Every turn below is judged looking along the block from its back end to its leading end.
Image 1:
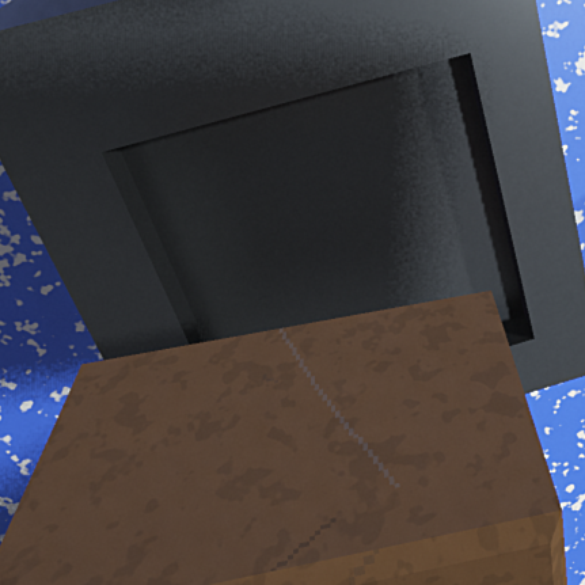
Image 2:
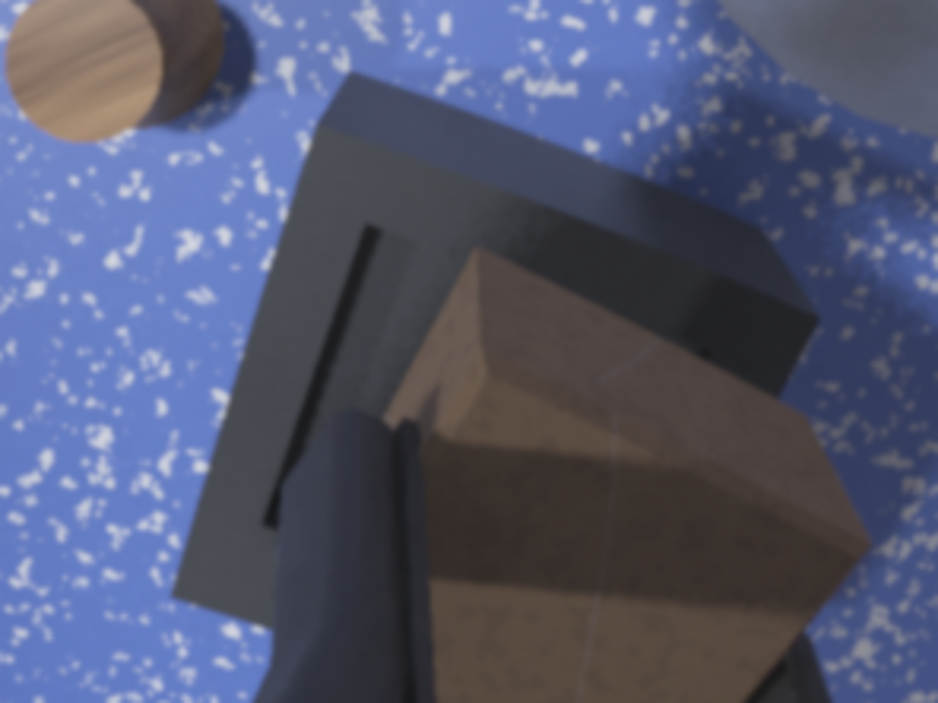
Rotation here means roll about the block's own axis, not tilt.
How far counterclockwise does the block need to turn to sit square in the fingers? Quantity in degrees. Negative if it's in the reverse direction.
-6
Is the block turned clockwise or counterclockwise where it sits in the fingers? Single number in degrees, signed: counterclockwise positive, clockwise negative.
6
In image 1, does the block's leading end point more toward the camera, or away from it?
away
